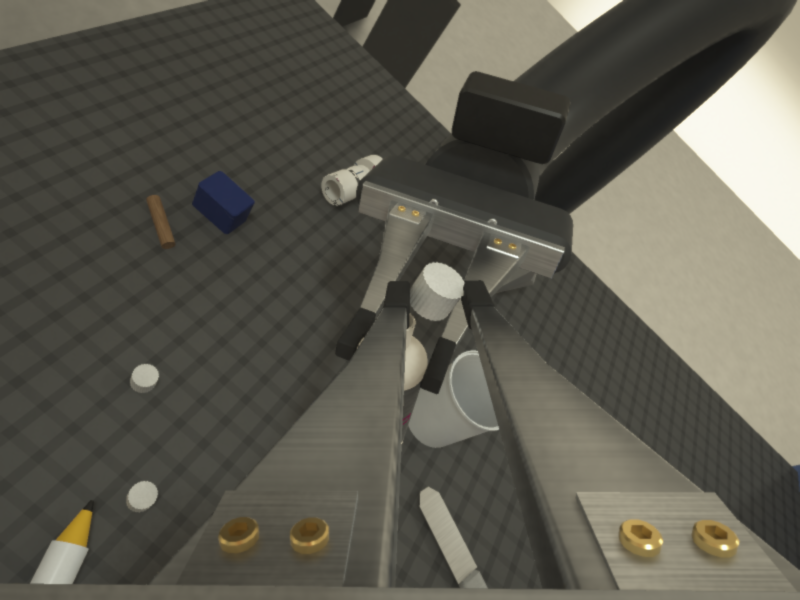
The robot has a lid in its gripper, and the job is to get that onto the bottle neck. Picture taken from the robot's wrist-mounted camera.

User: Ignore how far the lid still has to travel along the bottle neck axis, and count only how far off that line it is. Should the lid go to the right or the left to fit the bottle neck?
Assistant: It should go to the left.

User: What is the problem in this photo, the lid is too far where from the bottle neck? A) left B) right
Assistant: B

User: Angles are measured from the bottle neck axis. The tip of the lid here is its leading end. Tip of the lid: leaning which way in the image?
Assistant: Left

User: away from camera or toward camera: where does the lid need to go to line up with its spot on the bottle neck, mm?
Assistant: away from camera, 0.9 mm

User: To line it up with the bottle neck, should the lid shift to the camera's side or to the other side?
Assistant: the other side
